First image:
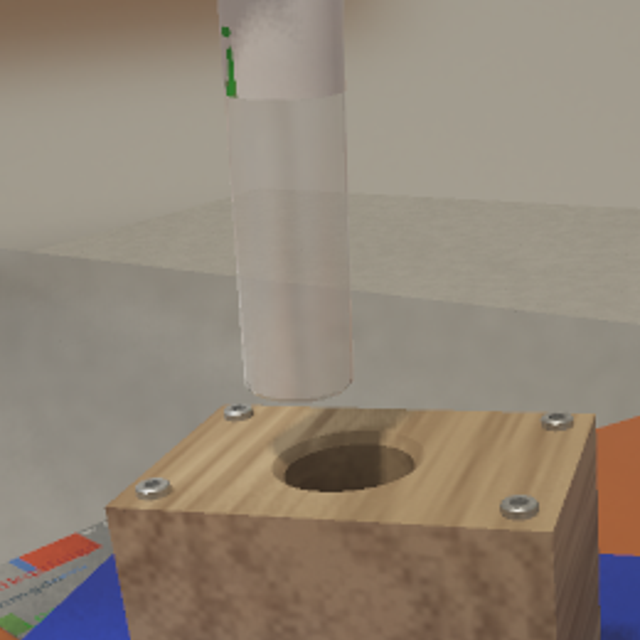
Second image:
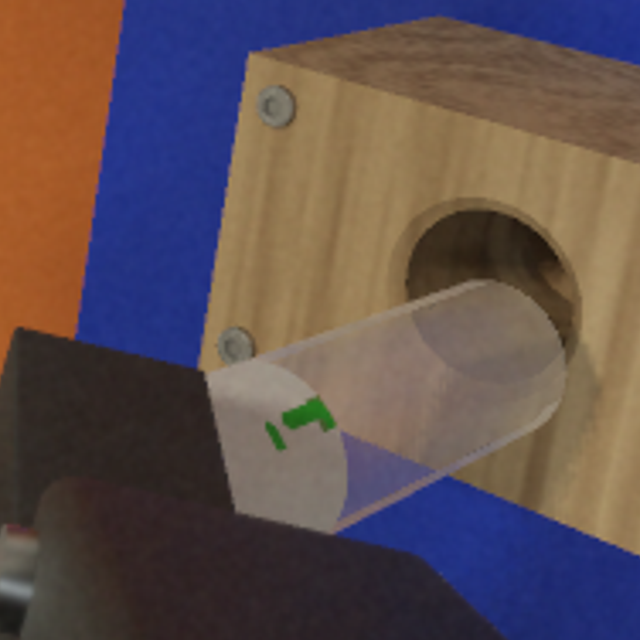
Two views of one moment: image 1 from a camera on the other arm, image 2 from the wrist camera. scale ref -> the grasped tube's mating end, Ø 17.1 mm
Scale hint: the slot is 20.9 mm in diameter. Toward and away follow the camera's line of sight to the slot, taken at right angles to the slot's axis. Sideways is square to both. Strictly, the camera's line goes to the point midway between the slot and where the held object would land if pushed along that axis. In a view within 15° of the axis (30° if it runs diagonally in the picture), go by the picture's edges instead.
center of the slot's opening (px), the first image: (348, 459)
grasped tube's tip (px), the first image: (299, 384)
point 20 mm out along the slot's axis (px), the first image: (335, 338)
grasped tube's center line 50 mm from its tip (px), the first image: (282, 51)
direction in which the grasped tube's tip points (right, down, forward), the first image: [0.02, 0.92, 0.40]
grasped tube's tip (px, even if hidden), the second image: (496, 356)
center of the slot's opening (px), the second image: (480, 299)
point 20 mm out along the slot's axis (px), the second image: (405, 338)
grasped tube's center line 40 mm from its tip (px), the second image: (294, 443)
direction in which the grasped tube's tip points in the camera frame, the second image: [0.66, -0.04, 0.75]
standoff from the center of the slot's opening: 12.0 mm
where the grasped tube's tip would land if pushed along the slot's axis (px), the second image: (538, 331)
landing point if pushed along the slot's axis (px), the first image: (307, 454)

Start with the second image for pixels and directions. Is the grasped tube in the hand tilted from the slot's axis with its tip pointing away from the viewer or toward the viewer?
toward

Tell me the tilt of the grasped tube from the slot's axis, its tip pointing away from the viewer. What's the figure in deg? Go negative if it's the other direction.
-3

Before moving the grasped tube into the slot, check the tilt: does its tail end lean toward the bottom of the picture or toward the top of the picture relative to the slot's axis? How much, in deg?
up, 4 degrees

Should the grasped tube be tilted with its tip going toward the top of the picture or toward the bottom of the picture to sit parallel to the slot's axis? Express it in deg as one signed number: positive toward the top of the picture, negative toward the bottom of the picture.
+4

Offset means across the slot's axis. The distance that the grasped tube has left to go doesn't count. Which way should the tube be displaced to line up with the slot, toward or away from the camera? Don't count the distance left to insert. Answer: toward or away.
away

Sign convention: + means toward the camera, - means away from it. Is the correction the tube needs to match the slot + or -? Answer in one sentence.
The correction is -.

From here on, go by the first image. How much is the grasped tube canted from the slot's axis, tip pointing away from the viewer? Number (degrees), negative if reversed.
+2

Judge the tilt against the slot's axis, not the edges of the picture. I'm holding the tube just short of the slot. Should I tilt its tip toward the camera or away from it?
Toward the camera.
